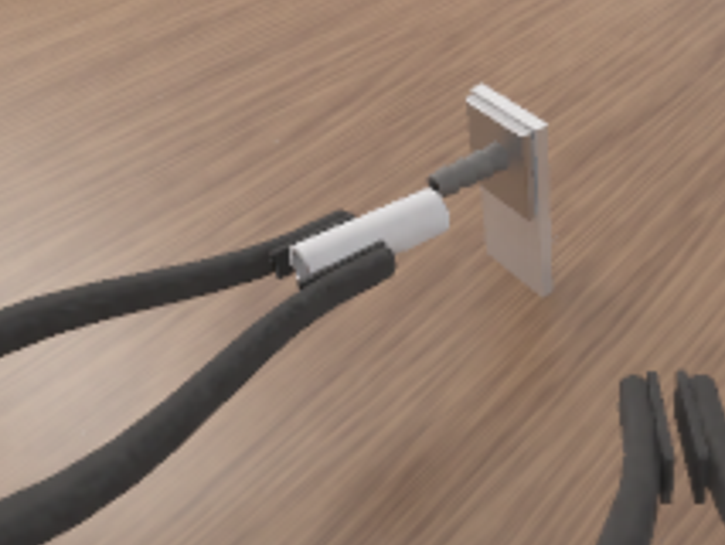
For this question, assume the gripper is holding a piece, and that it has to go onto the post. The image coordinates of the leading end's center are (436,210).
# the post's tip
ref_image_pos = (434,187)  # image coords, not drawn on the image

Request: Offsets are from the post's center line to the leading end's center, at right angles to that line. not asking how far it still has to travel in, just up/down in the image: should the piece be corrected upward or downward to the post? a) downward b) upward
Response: b

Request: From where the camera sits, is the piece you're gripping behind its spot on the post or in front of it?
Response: In front

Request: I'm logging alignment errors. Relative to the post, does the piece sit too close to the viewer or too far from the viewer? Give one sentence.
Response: It sits too close to the viewer.

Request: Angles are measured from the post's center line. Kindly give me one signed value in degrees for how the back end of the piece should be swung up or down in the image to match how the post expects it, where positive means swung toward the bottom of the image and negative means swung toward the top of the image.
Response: +2.3°

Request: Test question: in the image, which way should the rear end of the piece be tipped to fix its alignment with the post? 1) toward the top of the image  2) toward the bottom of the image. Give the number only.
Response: 2

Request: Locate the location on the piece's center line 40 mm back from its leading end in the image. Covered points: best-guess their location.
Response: (308,267)

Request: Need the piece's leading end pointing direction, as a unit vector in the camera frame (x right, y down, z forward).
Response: [0.75, -0.40, 0.54]

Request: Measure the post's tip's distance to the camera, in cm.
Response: 25.2 cm

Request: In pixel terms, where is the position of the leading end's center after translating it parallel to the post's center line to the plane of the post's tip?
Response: (455,201)
